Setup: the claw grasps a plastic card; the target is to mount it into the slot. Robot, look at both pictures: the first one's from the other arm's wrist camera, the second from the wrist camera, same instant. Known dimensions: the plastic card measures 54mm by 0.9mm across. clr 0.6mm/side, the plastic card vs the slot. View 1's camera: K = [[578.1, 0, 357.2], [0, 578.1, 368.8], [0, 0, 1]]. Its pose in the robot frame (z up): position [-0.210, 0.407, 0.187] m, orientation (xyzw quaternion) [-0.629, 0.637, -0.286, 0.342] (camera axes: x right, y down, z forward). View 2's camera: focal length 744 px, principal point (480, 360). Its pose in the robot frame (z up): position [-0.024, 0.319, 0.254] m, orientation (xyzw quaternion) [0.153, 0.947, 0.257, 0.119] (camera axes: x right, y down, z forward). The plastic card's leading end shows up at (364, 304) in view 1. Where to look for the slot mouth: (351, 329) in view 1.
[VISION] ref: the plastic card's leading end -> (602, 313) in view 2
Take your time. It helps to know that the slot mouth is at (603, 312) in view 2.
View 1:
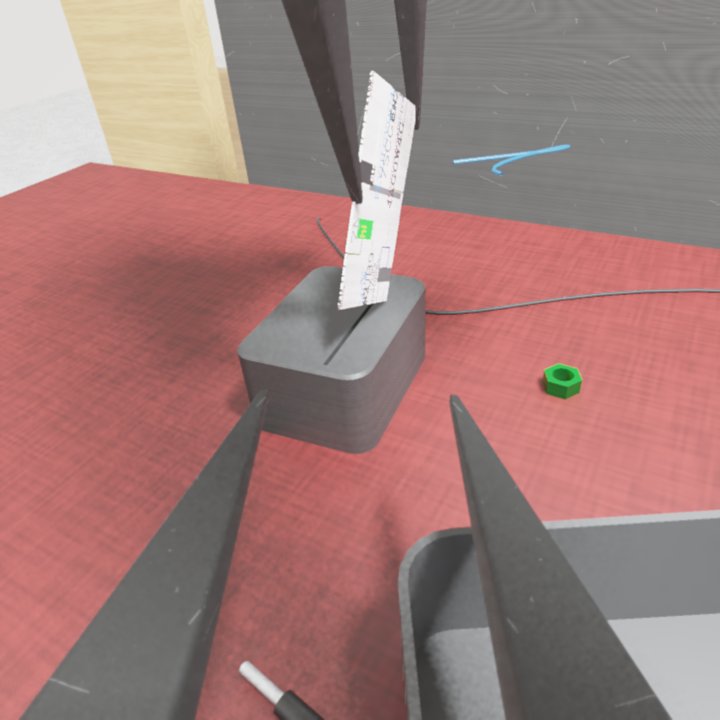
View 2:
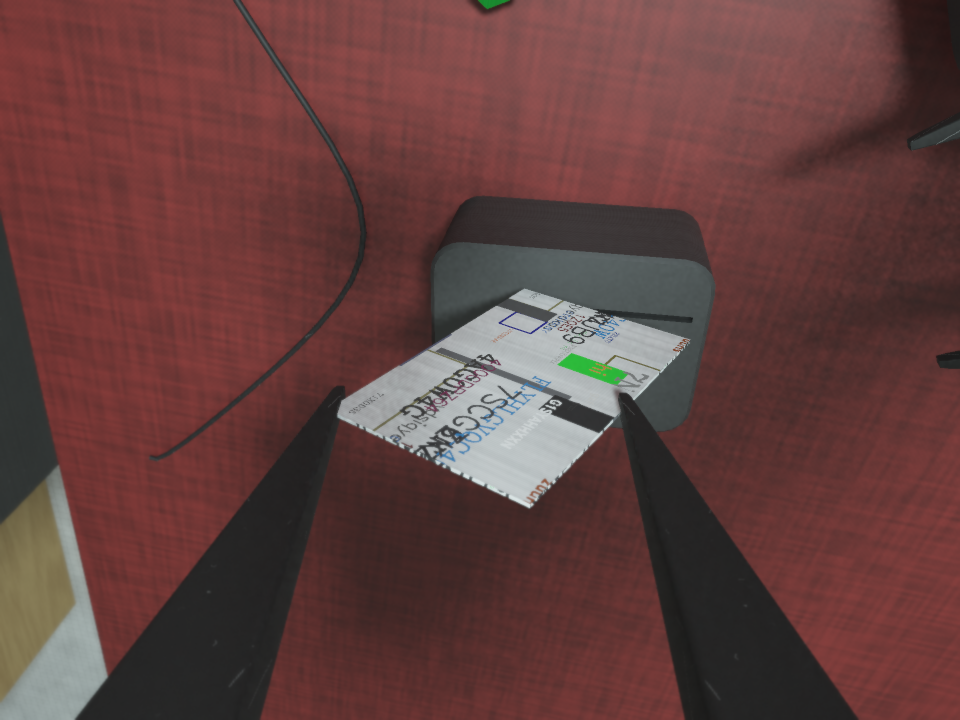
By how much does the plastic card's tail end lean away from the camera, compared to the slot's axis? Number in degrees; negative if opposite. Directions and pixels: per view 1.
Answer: 22.8
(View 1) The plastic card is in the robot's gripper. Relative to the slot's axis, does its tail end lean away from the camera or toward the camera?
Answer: away
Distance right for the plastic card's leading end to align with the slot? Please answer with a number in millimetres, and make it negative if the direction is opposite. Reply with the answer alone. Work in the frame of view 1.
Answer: -6.6
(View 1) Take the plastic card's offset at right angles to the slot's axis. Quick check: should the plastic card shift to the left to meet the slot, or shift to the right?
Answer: It should shift to the left.
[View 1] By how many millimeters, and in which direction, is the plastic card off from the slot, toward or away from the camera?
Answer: 2.4 mm toward the camera
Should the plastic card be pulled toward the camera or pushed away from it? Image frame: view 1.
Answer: pushed
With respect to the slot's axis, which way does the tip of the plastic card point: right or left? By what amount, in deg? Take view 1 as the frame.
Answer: 13.4° left
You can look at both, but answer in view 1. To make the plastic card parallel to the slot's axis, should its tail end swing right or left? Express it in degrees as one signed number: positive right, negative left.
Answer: -13.4
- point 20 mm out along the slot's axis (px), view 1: (347, 291)
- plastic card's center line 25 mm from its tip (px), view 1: (373, 246)
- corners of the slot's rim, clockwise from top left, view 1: (372, 299), (376, 300), (327, 364), (323, 364)
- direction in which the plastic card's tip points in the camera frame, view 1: [-0.15, 0.96, 0.24]
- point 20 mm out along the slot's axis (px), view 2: (602, 344)
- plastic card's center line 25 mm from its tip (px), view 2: (561, 345)
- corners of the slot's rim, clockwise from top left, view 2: (517, 302), (692, 317), (690, 323), (516, 307)
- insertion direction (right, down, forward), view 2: [0.15, -0.52, 0.84]
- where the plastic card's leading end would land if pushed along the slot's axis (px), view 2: (603, 292)
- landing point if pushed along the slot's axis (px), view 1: (366, 331)
